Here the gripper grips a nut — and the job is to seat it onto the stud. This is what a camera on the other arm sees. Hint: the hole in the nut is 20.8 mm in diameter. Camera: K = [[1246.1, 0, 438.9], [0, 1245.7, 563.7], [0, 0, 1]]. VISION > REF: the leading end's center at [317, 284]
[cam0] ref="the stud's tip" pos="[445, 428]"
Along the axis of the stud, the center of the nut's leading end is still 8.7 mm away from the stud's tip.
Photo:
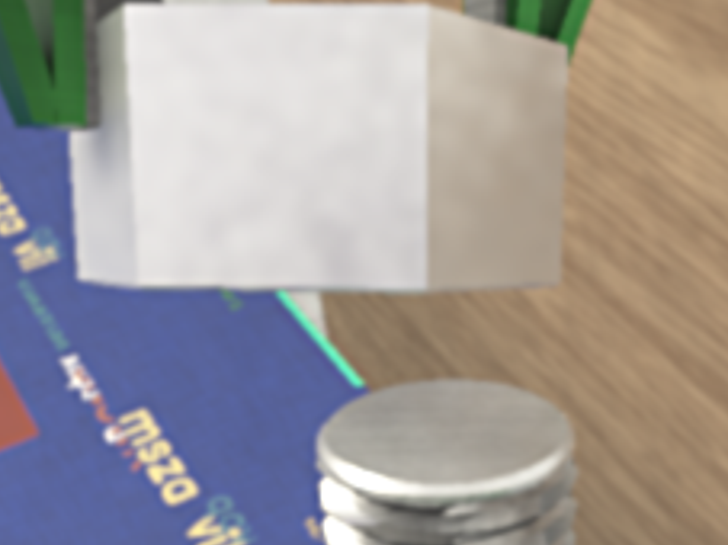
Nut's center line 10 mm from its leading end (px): [315, 146]
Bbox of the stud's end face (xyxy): [324, 380, 567, 485]
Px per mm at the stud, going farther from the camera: 5.8
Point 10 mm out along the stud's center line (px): [441, 299]
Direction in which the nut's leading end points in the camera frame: [-0.01, 0.97, 0.25]
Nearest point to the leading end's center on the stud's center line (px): [441, 316]
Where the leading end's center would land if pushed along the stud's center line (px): [326, 390]
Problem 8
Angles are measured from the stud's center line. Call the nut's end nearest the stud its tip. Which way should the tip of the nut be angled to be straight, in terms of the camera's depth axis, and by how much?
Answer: Away from the camera, 17.2°
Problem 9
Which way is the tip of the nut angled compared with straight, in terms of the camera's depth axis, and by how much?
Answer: Toward the camera, 17.2°
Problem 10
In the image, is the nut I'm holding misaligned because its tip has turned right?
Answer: No
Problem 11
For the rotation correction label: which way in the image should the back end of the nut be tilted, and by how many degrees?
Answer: Left, 3.4°
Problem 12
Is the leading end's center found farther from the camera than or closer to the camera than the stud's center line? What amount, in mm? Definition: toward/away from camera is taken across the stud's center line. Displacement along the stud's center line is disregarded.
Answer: 8.3 mm farther
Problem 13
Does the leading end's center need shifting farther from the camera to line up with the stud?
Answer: No
